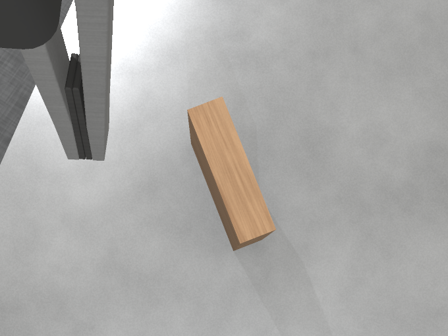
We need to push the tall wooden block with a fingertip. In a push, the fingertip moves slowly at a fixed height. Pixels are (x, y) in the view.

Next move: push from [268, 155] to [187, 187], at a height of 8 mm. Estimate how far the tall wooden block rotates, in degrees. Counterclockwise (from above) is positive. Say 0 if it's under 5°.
55
